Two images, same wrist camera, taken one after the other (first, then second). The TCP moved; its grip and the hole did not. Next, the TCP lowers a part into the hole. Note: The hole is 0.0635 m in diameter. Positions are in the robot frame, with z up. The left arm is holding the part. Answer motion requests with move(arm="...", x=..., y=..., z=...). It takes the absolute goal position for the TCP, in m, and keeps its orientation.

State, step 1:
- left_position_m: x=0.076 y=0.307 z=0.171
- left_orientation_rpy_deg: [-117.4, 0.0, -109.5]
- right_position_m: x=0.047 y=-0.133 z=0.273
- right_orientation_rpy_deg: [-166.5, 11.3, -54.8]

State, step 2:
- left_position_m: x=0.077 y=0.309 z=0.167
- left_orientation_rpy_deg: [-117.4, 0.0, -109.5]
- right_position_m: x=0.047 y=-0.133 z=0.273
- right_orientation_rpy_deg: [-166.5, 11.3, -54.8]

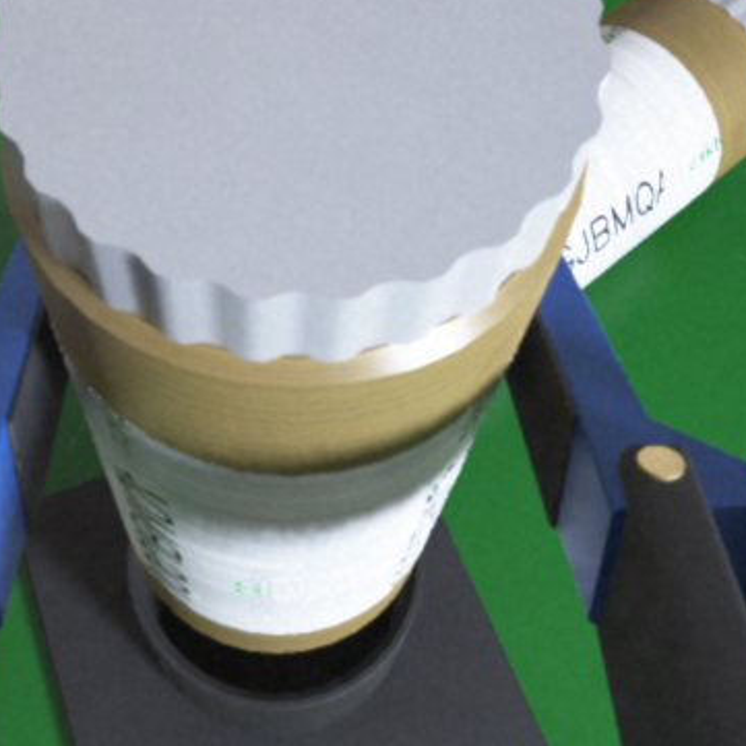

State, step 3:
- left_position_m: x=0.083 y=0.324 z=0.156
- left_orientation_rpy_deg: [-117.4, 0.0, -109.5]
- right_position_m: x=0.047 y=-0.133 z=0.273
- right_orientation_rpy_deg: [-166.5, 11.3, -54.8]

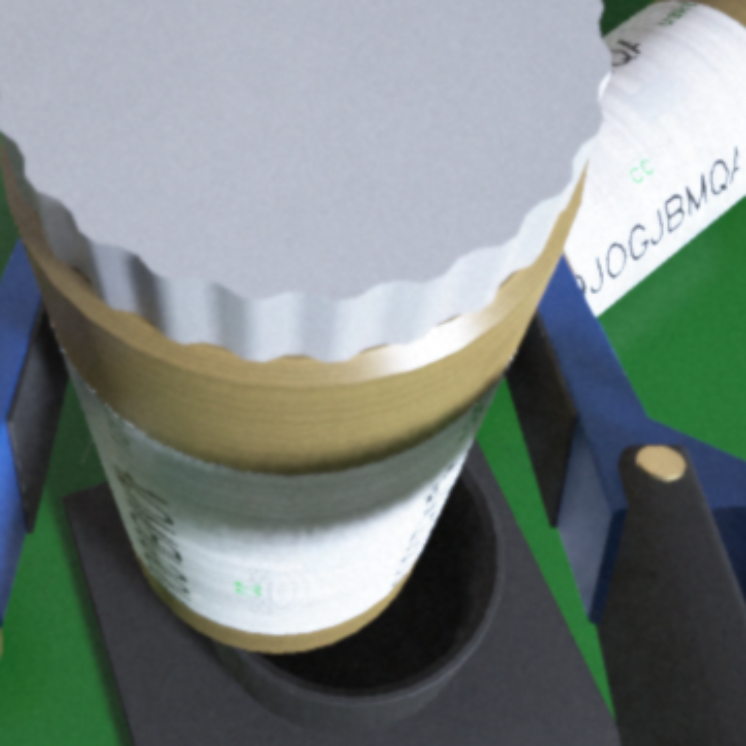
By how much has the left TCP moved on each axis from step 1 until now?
x=0.007 y=0.017 z=-0.015
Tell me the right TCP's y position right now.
-0.133 m
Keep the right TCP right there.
move(arm="right", x=0.047, y=-0.133, z=0.273)
